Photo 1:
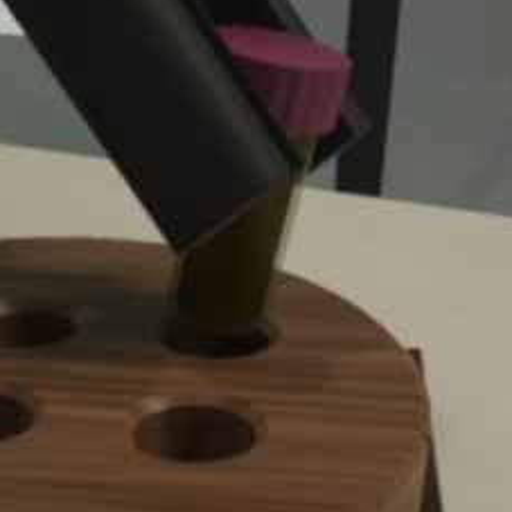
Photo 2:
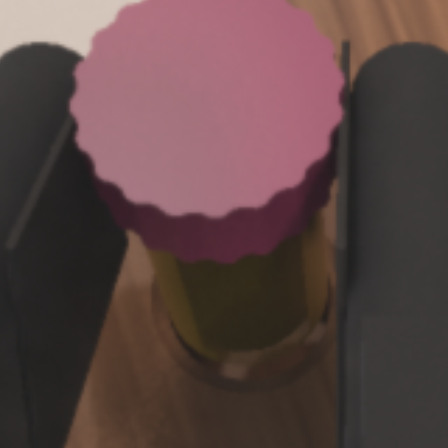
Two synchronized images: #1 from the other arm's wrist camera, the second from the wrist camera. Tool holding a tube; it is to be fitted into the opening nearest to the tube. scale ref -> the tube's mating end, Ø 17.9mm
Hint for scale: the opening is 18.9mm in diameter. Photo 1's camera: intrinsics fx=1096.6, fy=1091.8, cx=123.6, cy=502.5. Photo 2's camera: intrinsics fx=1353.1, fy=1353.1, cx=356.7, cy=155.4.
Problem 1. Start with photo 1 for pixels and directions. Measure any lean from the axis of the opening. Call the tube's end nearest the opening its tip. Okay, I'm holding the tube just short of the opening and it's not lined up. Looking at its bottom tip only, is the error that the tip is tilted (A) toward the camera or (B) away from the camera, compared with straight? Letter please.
B

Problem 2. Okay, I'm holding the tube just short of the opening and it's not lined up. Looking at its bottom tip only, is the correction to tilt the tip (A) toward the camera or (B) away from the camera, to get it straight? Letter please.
A

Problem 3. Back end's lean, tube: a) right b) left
a
